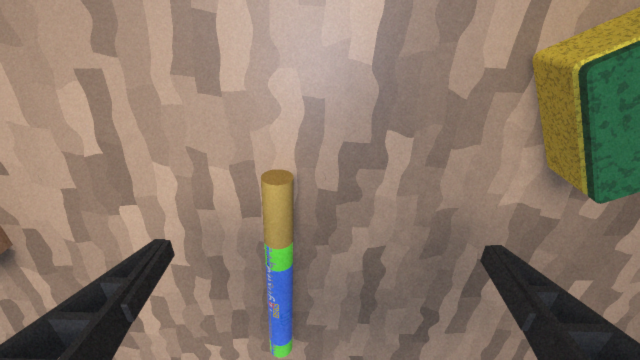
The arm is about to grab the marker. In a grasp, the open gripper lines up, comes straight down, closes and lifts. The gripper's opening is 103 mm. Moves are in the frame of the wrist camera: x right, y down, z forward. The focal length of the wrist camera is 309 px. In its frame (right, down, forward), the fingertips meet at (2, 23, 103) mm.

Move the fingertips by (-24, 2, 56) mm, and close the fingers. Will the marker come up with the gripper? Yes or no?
No

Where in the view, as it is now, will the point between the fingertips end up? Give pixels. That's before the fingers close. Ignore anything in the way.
(276, 229)

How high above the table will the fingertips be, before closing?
16 mm

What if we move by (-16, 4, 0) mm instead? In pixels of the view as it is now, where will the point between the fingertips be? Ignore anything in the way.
(277, 261)

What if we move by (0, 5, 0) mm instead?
(325, 265)

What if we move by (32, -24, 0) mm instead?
(421, 177)
